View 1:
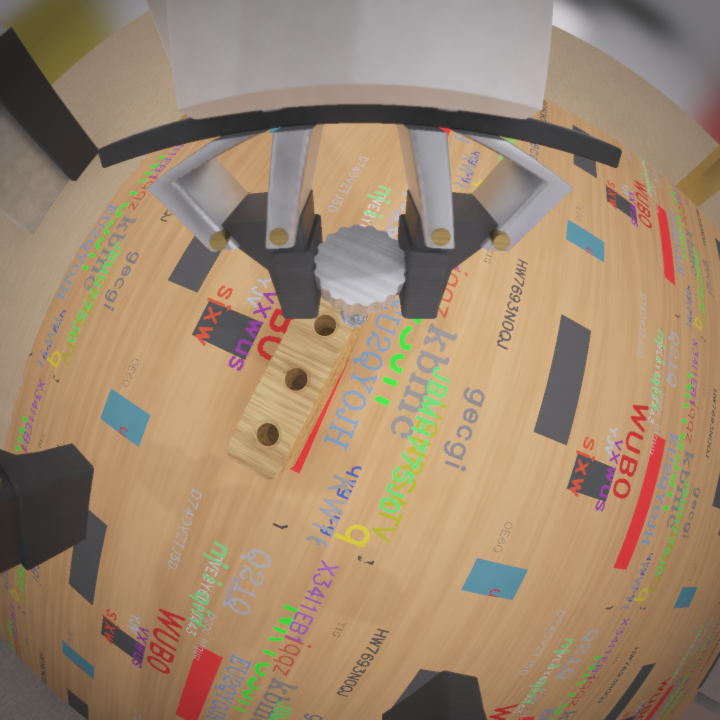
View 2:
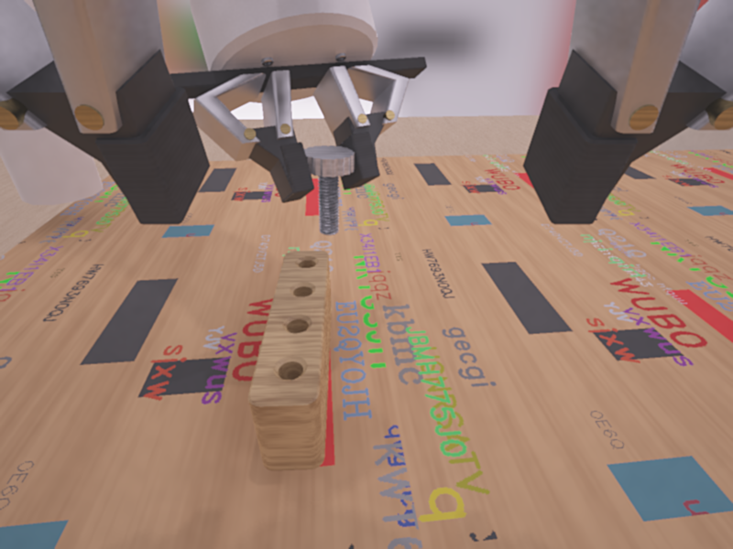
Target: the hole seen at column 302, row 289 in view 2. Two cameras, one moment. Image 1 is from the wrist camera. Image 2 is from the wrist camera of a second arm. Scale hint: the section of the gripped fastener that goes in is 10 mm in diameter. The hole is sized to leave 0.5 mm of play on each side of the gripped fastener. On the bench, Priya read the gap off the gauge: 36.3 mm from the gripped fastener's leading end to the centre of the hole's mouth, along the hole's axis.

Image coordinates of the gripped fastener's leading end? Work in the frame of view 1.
(354, 314)

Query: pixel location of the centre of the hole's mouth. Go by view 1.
(324, 324)

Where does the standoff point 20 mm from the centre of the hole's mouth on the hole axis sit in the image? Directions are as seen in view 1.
(320, 309)

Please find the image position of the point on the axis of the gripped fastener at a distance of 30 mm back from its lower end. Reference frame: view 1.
(358, 279)

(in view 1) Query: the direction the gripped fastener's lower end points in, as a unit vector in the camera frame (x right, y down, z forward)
[-0.06, 0.21, 0.98]

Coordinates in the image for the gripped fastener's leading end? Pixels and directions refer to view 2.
(329, 231)

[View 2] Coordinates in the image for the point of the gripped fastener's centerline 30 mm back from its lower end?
(328, 173)

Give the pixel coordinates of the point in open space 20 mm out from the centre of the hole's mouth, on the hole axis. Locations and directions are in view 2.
(299, 258)

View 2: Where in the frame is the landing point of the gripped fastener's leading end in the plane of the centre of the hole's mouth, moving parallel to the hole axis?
(331, 290)

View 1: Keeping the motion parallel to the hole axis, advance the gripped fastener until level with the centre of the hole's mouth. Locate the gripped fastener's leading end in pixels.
(353, 341)

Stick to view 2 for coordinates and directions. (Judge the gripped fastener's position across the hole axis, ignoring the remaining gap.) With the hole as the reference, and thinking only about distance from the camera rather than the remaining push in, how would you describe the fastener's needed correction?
Further from the camera

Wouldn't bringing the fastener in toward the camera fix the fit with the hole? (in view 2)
No

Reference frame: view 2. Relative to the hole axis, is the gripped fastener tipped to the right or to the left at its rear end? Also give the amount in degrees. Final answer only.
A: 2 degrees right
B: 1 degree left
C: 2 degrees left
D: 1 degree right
A

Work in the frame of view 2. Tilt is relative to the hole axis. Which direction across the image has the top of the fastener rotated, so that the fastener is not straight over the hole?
Right

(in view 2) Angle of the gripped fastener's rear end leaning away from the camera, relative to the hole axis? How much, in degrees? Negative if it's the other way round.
1

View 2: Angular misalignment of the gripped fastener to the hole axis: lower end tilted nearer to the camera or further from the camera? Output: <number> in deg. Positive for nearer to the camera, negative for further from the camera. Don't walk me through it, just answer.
1

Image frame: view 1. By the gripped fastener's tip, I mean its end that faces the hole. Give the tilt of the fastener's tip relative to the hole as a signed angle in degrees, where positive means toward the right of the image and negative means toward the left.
-2°

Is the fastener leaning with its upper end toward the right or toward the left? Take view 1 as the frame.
Its upper end is leaning toward the right.
